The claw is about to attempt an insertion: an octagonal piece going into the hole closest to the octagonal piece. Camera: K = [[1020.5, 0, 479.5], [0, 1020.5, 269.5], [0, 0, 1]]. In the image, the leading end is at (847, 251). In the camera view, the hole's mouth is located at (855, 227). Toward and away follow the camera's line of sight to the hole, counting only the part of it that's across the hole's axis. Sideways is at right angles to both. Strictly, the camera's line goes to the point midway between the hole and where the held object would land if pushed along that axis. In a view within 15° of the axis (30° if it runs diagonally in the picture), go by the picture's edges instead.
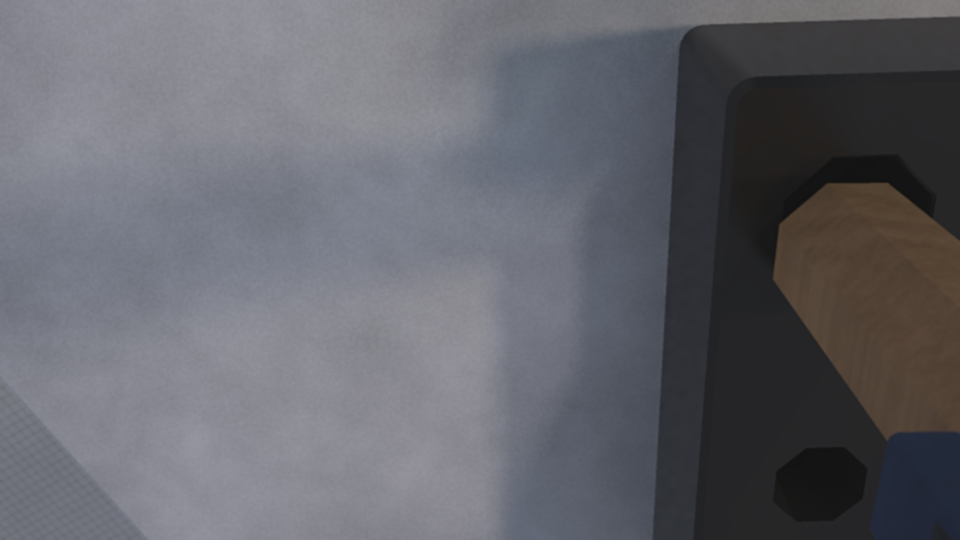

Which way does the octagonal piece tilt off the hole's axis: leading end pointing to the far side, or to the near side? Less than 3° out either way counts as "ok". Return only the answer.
ok
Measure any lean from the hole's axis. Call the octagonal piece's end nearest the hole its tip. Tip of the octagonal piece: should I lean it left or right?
Right.
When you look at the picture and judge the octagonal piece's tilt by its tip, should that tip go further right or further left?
The tip should go further right.
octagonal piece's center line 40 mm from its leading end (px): (930, 340)
